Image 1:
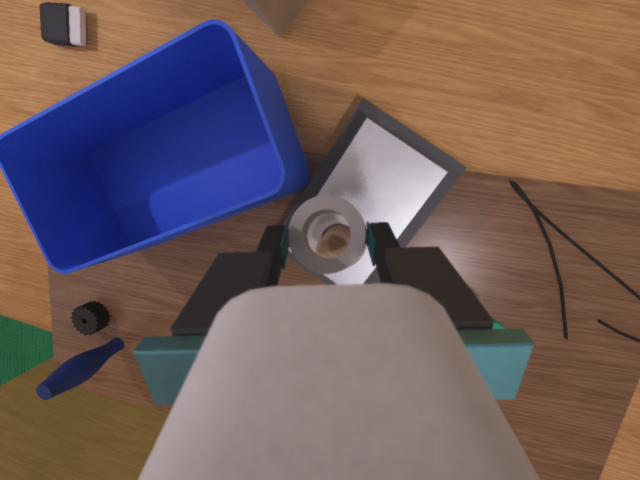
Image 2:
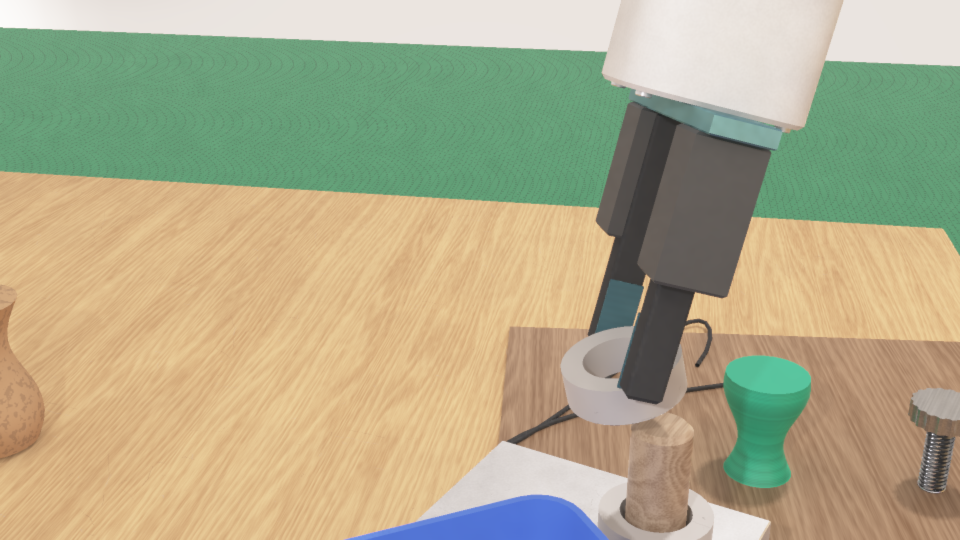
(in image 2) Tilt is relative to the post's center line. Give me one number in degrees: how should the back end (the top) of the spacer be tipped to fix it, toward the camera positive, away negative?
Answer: -5°

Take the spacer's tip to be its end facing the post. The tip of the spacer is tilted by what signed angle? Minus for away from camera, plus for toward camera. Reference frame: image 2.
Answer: -5°

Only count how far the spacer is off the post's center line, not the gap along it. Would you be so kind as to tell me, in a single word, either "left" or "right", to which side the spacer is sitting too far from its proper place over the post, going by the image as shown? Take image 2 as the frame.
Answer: left

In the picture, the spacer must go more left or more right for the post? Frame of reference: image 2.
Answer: More right

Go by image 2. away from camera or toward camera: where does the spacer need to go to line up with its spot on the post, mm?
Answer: away from camera, 3 mm

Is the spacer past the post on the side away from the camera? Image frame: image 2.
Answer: No

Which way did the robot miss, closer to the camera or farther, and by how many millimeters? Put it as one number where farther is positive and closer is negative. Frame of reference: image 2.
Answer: -3 mm

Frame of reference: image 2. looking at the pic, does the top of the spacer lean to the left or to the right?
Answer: left
